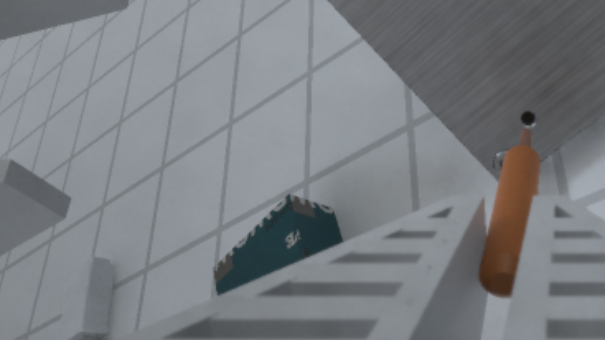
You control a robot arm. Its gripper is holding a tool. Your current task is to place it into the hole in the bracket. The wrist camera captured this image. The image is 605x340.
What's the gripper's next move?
It's lined up and straight, so slide it straight in.
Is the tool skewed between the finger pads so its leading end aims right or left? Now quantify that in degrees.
1 degree left
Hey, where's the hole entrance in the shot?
(527, 119)
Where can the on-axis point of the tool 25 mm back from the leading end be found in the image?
(520, 174)
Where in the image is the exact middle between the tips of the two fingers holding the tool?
(510, 241)
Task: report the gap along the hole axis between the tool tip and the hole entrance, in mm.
6.5
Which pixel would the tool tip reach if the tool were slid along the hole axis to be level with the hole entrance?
(528, 119)
